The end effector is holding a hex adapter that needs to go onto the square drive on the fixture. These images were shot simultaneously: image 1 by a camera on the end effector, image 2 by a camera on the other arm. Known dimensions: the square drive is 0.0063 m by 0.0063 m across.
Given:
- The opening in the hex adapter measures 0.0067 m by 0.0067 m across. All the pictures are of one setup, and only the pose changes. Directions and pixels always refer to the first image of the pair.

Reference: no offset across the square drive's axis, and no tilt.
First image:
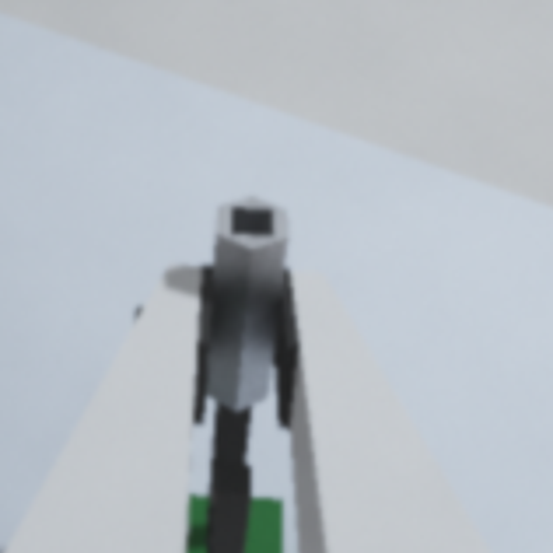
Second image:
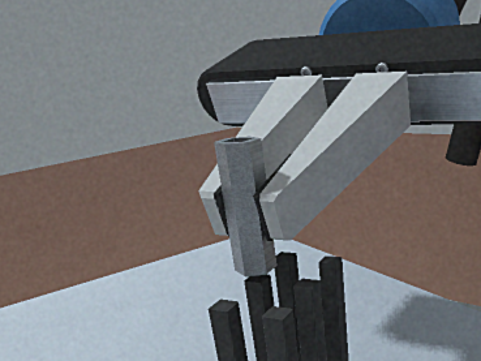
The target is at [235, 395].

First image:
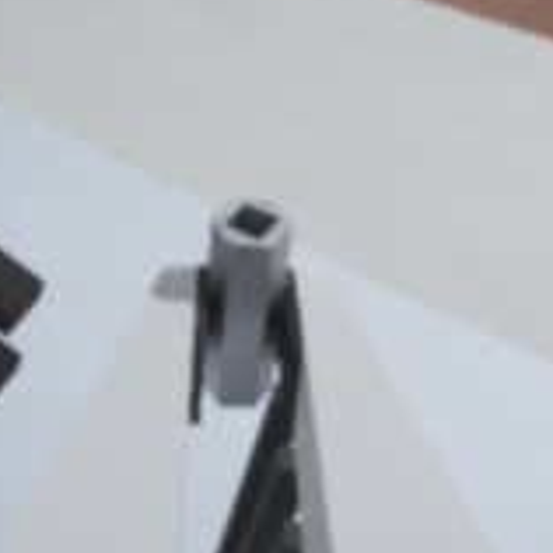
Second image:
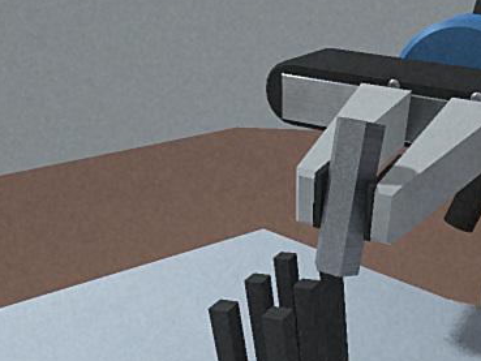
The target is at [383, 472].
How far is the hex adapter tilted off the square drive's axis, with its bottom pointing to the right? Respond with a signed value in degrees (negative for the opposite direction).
6.5

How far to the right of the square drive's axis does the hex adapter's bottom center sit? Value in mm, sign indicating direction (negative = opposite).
-31.3

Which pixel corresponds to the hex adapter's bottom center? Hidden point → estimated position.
[236, 385]

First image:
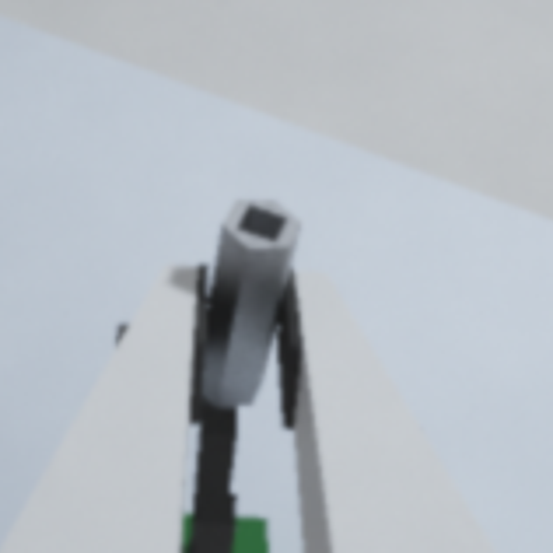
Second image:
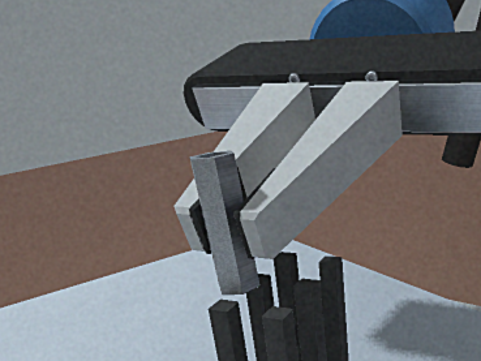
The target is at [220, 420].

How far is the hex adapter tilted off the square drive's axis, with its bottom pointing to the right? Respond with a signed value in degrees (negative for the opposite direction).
-3.5

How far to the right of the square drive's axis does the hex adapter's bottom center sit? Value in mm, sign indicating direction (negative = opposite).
0.8

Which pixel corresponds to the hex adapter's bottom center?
[228, 384]

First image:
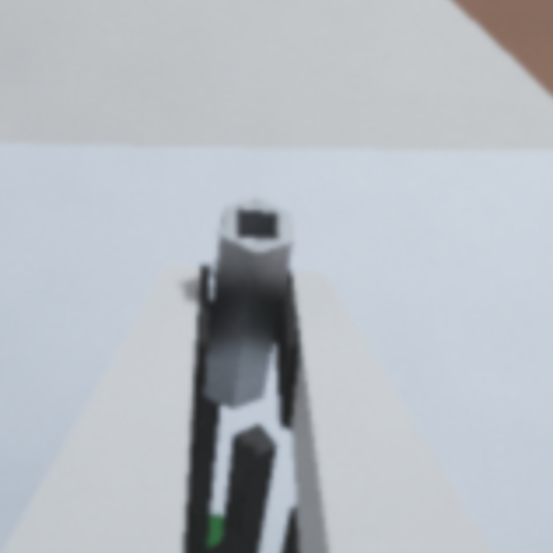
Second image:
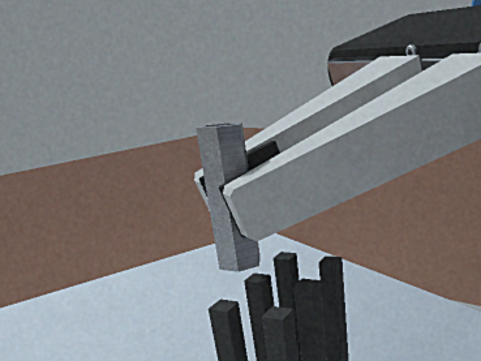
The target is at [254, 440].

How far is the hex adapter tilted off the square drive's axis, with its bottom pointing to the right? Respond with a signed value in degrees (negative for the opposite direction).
-2.0

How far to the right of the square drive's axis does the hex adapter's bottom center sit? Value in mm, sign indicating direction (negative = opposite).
-5.3

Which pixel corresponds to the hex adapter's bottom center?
[232, 383]
